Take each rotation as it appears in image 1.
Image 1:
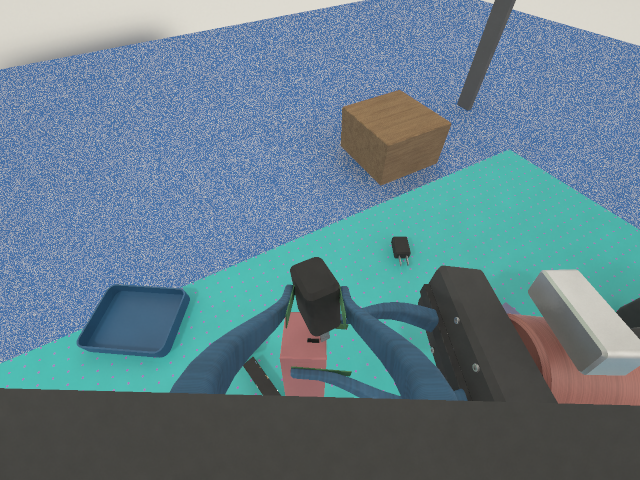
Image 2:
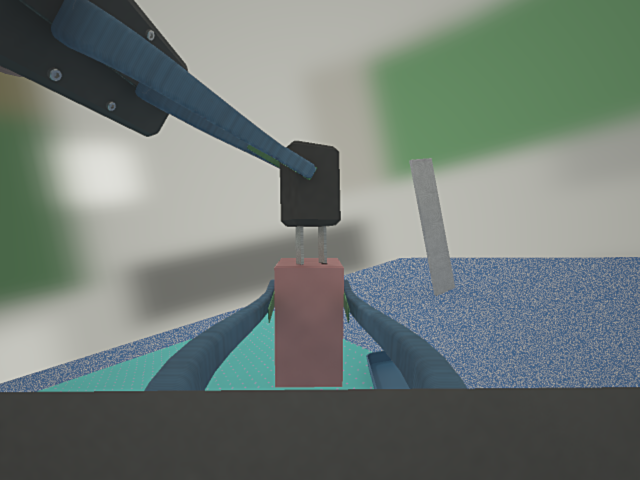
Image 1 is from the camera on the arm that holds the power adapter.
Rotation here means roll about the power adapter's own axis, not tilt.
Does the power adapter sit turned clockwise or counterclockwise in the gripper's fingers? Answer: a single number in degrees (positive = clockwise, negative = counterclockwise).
-26
